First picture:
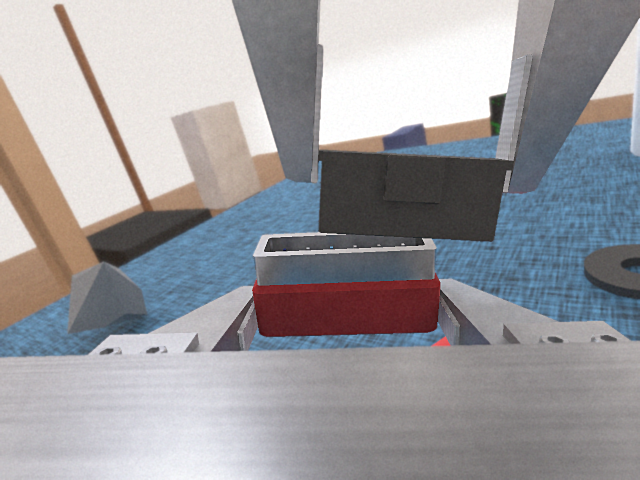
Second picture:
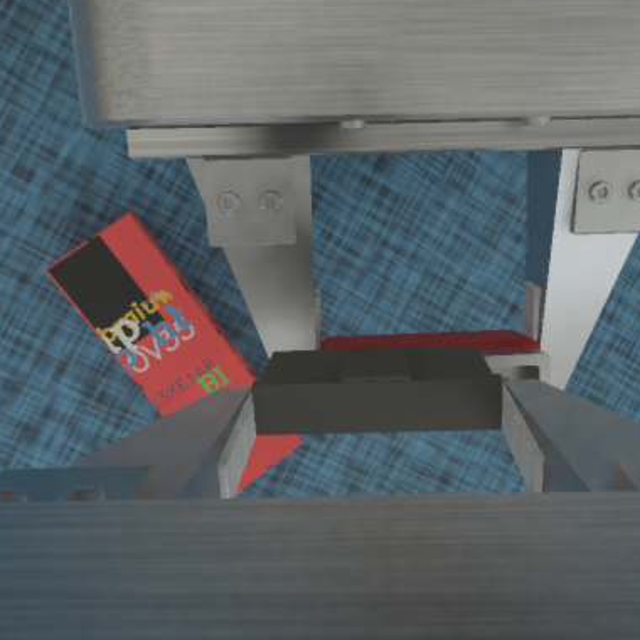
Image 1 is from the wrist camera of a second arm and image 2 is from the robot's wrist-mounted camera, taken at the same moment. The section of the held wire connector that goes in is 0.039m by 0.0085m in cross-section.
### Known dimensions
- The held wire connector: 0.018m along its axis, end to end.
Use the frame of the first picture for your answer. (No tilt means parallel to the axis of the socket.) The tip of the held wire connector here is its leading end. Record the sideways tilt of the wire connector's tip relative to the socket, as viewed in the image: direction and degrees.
Left, 5°
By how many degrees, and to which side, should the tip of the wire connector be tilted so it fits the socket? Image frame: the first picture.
5° to the right
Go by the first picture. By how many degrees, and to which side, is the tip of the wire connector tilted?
5° to the left
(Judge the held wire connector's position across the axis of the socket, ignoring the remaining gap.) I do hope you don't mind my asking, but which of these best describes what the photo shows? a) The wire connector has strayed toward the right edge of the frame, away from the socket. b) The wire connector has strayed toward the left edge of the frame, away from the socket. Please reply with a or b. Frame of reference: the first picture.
a
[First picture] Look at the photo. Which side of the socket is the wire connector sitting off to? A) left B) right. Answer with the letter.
B
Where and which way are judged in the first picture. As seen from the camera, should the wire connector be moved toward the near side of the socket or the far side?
far
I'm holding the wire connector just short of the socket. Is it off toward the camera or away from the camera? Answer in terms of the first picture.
It's off toward the camera.
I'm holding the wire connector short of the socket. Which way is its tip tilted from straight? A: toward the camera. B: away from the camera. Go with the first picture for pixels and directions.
A
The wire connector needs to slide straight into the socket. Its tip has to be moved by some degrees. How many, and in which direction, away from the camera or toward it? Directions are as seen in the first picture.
9 degrees, away from the camera.
